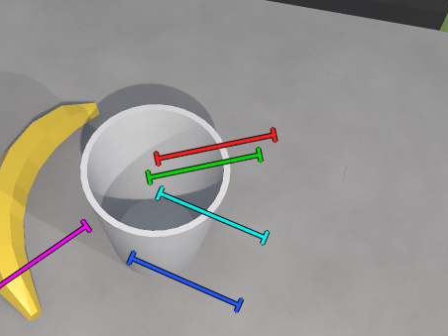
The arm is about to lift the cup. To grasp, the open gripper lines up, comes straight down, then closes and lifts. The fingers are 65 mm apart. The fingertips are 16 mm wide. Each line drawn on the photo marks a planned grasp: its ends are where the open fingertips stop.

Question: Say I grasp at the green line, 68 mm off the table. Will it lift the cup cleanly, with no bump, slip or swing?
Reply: Yes
